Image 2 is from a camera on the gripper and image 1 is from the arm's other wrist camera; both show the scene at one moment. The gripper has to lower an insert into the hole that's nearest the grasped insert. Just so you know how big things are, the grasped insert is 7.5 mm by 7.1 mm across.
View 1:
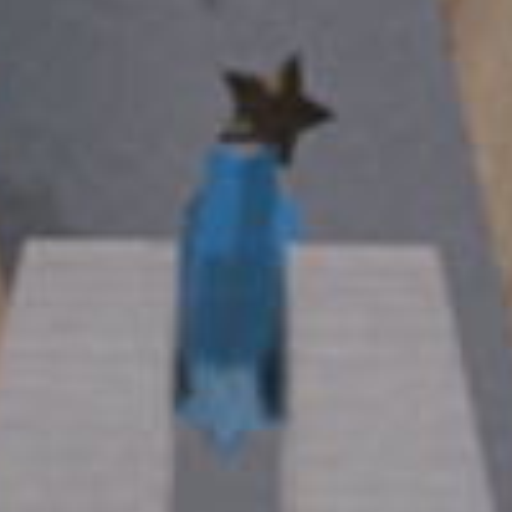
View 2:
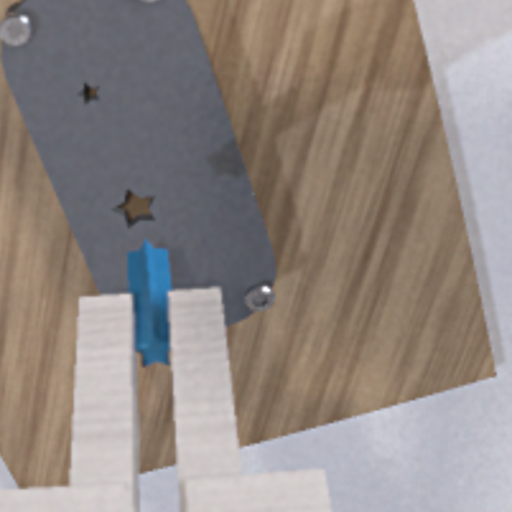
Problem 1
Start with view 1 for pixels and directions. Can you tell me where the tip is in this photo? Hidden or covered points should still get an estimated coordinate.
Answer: [242, 186]
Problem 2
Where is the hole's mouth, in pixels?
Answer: [272, 111]
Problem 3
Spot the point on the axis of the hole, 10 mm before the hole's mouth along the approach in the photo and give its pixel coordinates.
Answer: [273, 157]
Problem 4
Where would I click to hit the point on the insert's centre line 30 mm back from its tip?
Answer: [225, 394]
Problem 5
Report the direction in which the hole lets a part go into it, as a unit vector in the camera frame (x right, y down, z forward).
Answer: [0.00, -0.27, 0.96]
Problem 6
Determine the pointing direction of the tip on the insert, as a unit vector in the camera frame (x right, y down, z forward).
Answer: [0.03, -0.30, 0.95]
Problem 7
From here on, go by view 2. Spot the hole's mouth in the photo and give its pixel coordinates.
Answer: [135, 209]
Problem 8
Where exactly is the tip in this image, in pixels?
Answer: [147, 255]
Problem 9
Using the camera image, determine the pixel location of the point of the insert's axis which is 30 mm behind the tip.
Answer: [154, 349]
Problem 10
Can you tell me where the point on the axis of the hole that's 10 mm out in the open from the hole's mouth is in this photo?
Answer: [135, 235]
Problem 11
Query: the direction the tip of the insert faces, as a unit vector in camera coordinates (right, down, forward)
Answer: [-0.07, -0.51, 0.86]
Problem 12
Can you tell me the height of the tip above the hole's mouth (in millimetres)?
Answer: 16.8 mm
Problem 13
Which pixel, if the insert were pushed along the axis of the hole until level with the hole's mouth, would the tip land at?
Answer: [146, 209]
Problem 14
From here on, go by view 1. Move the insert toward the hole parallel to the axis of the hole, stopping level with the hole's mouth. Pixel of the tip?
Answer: [243, 107]
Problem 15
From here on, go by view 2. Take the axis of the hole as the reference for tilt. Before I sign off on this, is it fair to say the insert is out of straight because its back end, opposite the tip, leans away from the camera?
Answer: No
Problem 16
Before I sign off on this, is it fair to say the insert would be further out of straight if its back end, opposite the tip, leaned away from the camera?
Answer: No
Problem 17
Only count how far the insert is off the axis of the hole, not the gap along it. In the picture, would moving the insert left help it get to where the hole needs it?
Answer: Yes
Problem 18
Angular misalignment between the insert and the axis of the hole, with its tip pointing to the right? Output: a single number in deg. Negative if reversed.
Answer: -1
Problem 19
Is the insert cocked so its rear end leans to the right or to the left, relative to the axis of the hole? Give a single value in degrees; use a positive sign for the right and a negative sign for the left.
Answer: 1
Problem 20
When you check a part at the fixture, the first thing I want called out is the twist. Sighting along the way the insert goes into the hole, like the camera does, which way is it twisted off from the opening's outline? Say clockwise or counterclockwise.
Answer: clockwise
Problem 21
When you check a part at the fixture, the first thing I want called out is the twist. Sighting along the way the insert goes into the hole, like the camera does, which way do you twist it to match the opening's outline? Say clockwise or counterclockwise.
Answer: counterclockwise
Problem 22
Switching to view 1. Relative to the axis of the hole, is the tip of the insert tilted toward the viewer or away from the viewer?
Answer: toward
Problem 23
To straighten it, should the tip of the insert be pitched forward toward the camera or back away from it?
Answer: The tip should be pitched back away from the camera.
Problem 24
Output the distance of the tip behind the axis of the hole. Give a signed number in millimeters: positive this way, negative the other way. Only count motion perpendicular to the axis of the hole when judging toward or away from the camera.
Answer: -0.3
